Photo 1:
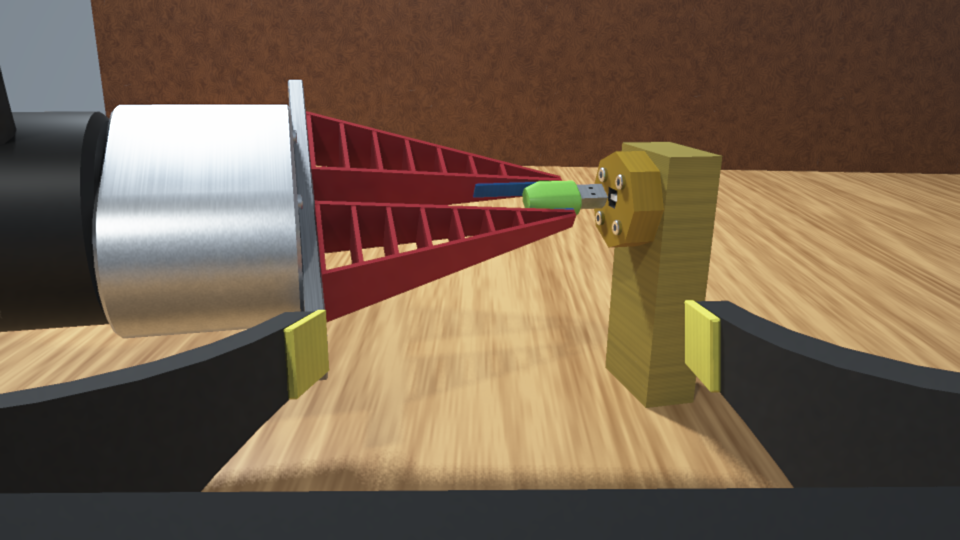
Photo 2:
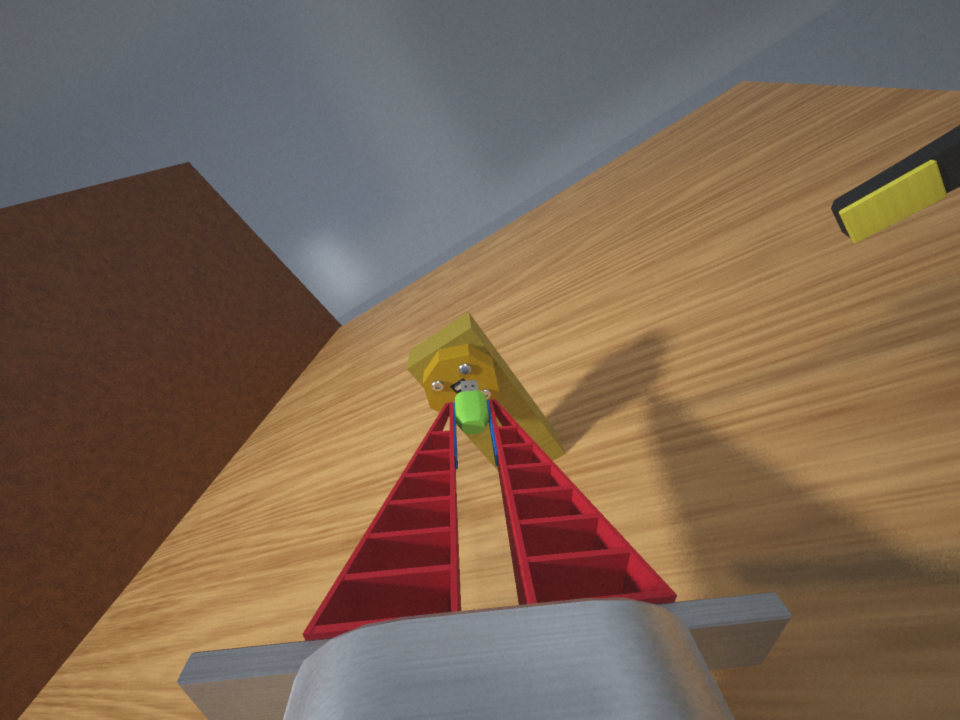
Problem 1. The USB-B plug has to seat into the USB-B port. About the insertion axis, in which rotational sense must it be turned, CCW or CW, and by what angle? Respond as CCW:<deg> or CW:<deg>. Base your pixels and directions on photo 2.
CCW:32

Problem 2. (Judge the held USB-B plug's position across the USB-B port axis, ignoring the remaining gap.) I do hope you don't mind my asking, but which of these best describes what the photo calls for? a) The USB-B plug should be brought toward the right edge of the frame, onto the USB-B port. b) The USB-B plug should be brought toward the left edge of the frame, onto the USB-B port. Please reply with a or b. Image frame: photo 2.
b

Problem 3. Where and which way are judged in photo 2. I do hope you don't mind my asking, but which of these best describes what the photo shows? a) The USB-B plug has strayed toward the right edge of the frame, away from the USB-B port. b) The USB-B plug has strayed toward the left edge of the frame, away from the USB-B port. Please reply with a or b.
a

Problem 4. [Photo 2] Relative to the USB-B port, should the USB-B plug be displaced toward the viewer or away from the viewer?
Away from the viewer

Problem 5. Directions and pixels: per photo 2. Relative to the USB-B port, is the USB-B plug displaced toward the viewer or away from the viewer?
Toward the viewer
